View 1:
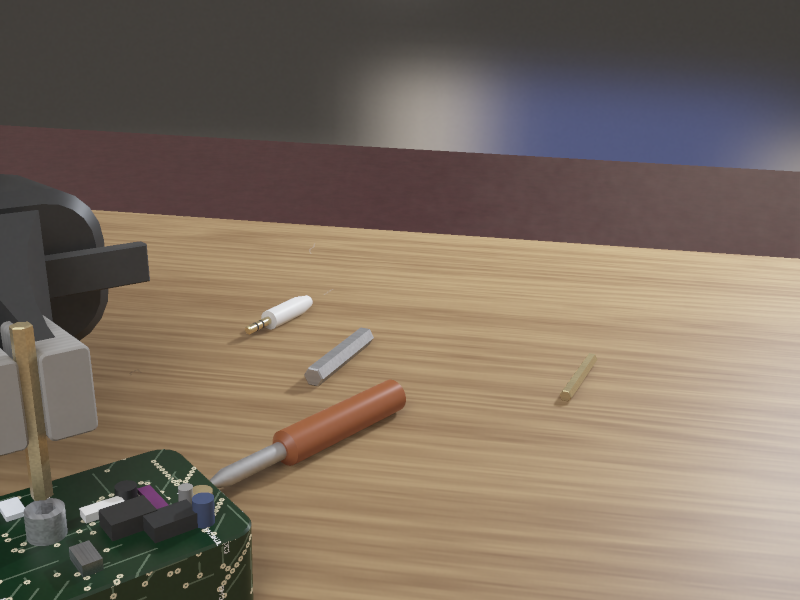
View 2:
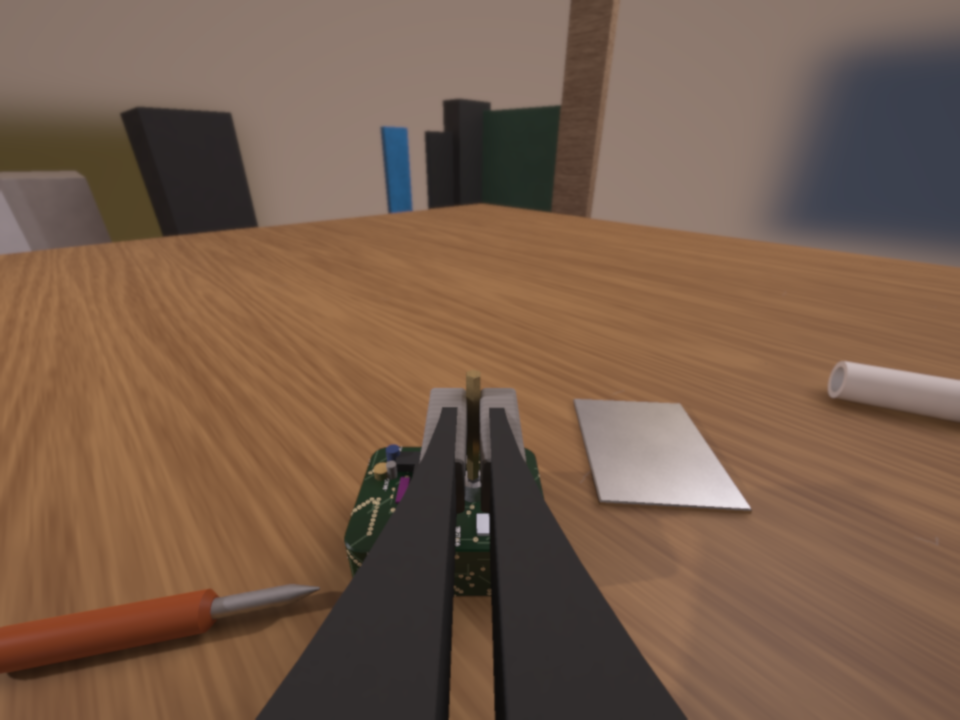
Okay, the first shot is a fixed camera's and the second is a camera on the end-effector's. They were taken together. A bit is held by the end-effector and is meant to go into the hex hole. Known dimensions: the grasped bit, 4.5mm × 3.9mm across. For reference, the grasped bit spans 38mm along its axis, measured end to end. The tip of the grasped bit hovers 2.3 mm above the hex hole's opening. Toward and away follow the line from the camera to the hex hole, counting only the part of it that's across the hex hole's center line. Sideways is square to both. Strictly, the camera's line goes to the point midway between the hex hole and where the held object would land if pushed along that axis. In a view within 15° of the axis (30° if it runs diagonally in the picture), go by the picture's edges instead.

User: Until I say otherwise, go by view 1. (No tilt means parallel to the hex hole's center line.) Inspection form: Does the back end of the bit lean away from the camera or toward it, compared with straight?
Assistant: The back end leans 2° away from the camera.
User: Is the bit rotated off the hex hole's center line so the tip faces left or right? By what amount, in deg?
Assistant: 0 degrees
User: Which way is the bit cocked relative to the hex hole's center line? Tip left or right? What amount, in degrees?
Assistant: 0 degrees
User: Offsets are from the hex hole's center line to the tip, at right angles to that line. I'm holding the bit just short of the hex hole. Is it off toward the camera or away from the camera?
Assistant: It's off away from the camera.
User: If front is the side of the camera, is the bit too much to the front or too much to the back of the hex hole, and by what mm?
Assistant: Too much to the back, 1.2 mm.
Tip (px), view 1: [42, 496]
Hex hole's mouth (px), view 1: [44, 508]
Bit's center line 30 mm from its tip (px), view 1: [25, 364]
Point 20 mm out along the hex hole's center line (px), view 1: [34, 423]
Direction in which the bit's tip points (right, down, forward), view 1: [-0.02, 0.95, 0.31]
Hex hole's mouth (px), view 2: [473, 478]
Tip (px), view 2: [473, 475]
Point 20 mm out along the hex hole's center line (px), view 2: [473, 429]
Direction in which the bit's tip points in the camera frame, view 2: [-0.01, 0.87, 0.50]
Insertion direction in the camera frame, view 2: [-0.01, 0.88, 0.47]
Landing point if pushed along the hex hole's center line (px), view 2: [472, 481]
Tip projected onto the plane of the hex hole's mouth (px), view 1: [43, 505]
